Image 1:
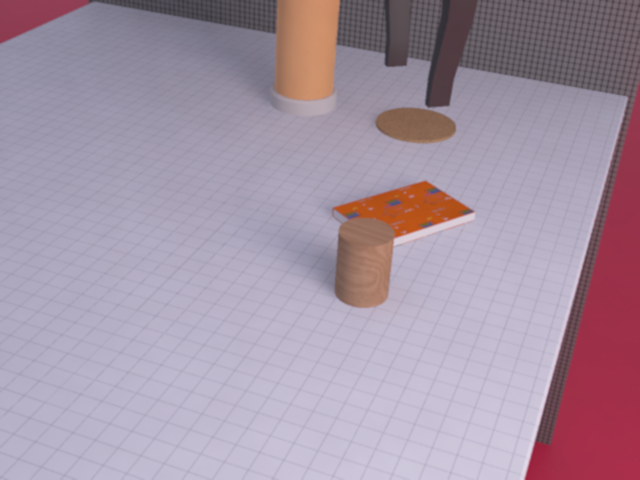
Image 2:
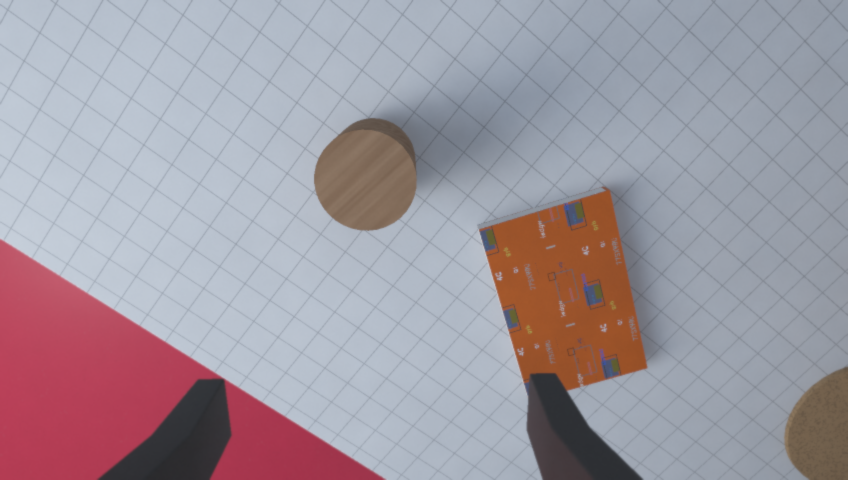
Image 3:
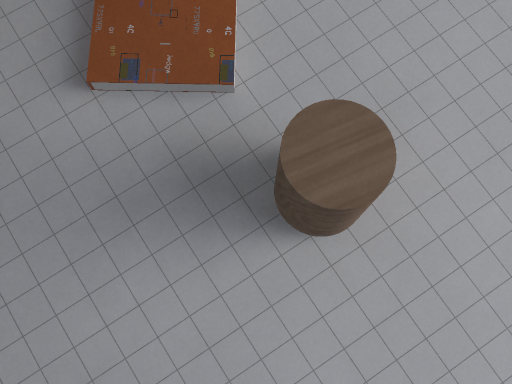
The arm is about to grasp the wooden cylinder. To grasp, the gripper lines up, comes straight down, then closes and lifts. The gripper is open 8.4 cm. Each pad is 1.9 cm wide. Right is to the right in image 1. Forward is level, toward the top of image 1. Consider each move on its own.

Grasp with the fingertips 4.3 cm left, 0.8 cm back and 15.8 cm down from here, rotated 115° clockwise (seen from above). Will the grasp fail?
No

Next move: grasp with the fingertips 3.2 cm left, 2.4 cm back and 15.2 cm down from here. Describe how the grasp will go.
It's held firmly, and lifts cleanly.

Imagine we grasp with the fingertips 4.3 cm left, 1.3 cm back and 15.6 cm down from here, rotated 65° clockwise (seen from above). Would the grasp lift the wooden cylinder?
Yes.

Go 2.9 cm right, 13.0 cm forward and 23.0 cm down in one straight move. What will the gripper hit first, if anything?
The notebook

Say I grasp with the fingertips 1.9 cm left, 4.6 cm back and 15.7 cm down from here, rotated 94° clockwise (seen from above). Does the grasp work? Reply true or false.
false

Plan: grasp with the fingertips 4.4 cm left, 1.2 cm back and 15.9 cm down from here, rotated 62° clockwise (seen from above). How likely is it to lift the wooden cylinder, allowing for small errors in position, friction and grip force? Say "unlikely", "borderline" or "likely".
borderline

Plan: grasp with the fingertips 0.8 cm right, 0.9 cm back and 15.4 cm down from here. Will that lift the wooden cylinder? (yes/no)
no

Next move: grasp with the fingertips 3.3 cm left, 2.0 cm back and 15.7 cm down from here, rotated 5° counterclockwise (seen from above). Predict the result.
It's held firmly, and lifts cleanly.

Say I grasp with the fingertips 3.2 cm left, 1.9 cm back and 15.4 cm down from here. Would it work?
Yes

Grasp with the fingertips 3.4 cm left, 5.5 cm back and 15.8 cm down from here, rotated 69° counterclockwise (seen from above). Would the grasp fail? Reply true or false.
true

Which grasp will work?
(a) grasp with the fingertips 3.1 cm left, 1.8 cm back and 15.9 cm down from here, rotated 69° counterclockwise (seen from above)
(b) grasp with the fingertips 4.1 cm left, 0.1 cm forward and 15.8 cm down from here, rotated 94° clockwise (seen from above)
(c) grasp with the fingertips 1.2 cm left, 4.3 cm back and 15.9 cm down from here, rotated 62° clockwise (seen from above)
(a)
